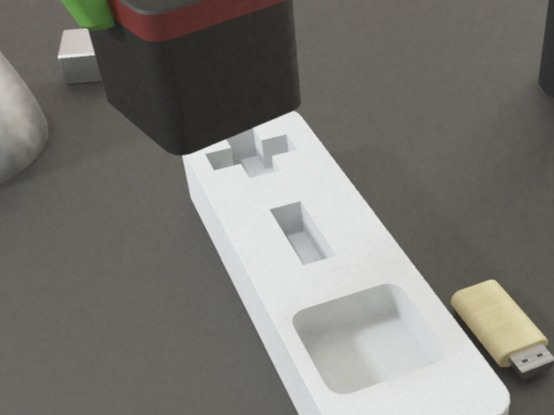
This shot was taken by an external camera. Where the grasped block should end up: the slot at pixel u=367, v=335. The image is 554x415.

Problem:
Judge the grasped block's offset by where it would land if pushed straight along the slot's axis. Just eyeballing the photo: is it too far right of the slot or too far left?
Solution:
It's too far left.

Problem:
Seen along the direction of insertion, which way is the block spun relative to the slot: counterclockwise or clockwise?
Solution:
It's spun counterclockwise.

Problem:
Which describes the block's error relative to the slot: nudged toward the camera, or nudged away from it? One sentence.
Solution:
It's nudged away from the camera.
